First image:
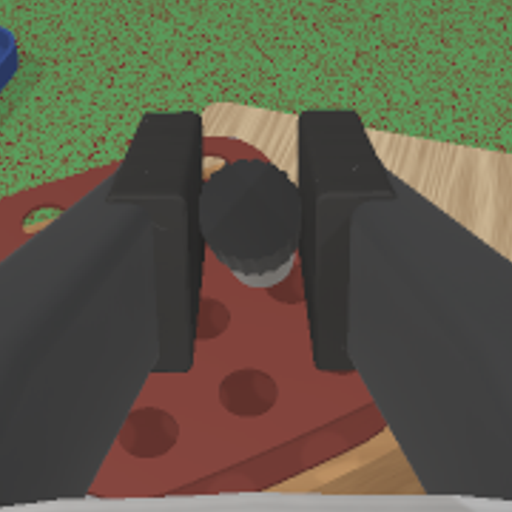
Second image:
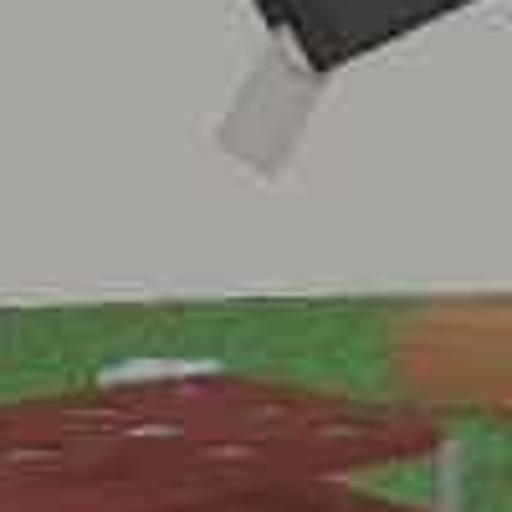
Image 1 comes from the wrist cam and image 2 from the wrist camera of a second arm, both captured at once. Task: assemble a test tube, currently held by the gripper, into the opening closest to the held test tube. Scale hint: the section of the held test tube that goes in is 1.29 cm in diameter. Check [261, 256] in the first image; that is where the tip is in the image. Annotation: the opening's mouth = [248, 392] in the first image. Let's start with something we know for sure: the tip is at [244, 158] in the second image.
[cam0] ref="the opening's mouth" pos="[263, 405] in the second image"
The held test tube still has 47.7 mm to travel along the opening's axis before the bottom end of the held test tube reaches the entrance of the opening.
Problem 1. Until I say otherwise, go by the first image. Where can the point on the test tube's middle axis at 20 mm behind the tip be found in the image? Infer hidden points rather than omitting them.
[255, 235]
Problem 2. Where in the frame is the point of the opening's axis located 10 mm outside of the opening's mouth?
[247, 368]
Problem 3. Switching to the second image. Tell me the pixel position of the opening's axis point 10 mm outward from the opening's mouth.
[260, 354]
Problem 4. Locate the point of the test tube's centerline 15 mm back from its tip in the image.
[282, 90]
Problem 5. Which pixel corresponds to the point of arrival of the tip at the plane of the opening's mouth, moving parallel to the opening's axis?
[258, 402]
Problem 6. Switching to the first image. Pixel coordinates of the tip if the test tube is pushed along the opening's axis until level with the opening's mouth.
[261, 390]
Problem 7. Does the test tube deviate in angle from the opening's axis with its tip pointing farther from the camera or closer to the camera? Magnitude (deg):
31.8° farther
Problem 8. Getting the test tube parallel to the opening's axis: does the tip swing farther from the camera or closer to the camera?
Closer
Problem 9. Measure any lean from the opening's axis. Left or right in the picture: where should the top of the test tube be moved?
Right
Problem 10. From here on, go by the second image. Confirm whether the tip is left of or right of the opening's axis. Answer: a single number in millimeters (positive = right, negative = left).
-0.9
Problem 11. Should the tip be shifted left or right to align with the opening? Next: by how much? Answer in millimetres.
0.9 mm right
